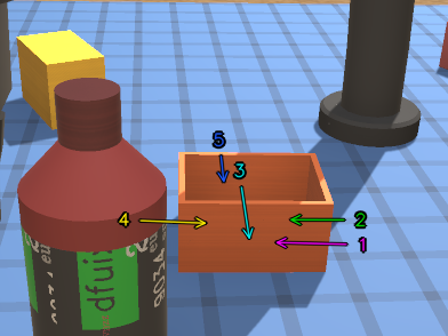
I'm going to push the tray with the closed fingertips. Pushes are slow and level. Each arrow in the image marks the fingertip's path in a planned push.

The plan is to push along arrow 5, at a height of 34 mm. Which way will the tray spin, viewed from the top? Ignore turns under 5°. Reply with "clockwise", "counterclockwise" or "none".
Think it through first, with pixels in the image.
The push goes from (220, 155) to (223, 181).
In the image, it goes mostly down.
The center of mass is at (249, 216). Projected to the push's height, it's at (250, 197).
The push's line passes left of the center of mass.
Pushing down, left of the center of mass, turns it counterclockwise.
Answer: counterclockwise
